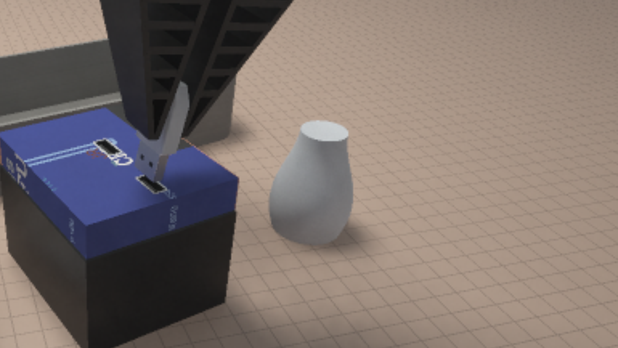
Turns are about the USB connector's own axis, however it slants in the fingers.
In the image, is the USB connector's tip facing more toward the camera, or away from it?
Away

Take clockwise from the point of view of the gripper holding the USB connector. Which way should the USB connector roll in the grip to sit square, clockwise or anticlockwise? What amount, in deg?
5° clockwise
